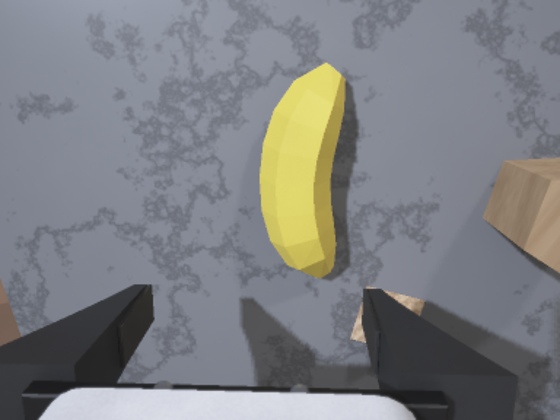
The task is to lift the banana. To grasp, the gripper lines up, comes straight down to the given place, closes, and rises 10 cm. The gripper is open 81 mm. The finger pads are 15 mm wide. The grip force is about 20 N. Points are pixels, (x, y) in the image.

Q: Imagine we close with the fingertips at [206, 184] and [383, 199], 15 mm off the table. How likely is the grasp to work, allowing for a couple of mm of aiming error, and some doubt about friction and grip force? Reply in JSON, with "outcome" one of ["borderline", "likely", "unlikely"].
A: {"outcome": "borderline"}
